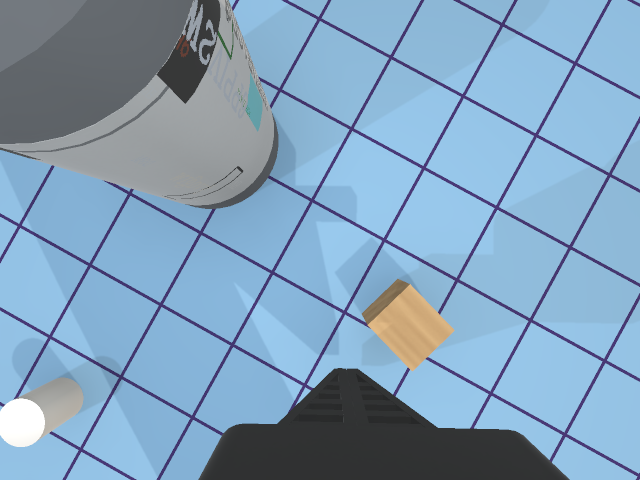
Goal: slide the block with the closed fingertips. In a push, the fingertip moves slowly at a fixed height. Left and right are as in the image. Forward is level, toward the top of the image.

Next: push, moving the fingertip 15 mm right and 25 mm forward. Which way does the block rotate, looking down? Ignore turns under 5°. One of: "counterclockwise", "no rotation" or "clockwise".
clockwise

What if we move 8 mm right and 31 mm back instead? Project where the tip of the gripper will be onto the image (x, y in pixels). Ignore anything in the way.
(365, 456)
